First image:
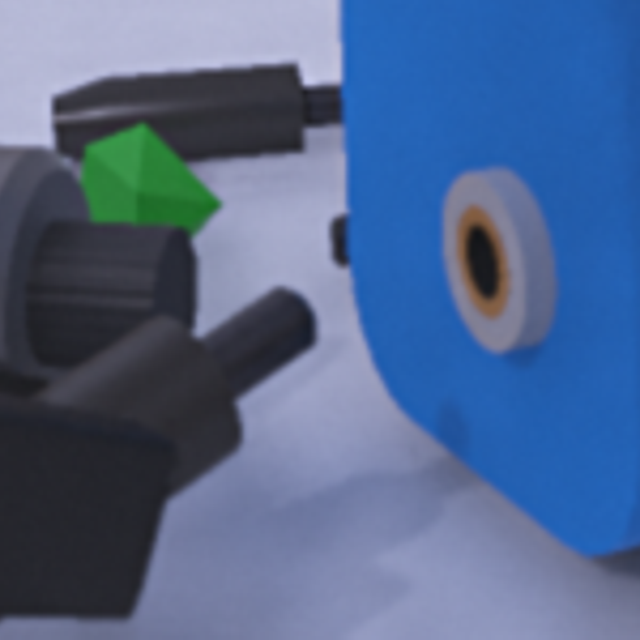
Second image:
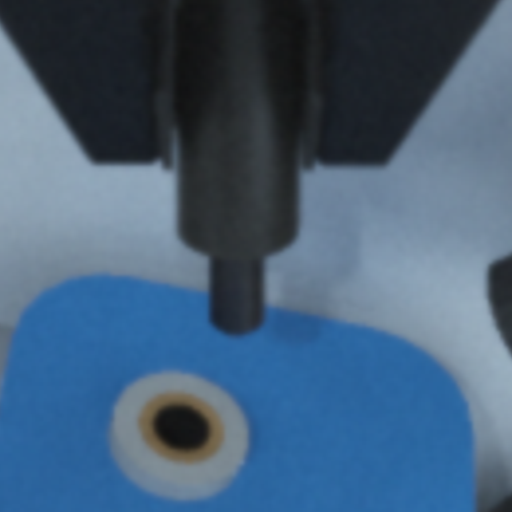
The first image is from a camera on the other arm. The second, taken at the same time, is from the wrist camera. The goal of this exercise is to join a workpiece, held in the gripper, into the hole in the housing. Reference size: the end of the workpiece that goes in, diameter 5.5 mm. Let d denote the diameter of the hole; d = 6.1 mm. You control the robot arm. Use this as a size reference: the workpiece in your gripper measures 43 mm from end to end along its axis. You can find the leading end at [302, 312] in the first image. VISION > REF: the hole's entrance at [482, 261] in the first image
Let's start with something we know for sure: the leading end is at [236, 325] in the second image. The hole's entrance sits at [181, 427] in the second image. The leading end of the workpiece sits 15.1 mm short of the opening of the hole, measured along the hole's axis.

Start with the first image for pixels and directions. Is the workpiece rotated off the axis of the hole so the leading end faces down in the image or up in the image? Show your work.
Leading end at [302, 312]
10 mm back along its center line: [203, 379]
If it were straight, that would be at [182, 336]
The difference has a component of 46.0 px down in the image
At about 13.7 px/mm, that's 46.0 / 13.7 = 3.4 mm
Its tail end leans asin(3.4 / 10) = 20° that way, so its leading end points up in the image
=> up

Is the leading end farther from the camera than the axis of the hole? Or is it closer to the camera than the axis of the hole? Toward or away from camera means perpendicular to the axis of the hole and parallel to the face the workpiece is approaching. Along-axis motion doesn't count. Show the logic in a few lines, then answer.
The first image: leading end at [302, 312], hole at [482, 261]
The second image: leading end at [236, 325], hole at [181, 427]
Let g be the gap along the axis, d the offset away from the first image's camera, and s the offset downward in the first image
s ≈ 1.0 mm
In the first image it looks 14.7 mm out along the axis: 0.9 g + 0.44 d = 14.7
In the second image it looks 1.5 mm across the axis (right is positive): 0.83 d - 0.55 s = 1.5
Solving: g = 15.1 mm, d = 2.5 mm
=> farther

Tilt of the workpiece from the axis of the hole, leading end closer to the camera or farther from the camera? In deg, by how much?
farther, 8°

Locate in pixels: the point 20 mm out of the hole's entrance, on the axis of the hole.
[253, 308]

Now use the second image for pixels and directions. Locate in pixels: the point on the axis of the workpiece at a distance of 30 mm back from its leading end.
[239, 42]

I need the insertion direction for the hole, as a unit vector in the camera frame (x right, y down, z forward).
[-0.25, 0.65, 0.71]

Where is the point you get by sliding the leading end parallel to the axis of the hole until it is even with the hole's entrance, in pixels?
[201, 416]

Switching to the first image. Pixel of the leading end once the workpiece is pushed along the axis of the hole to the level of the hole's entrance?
[472, 277]
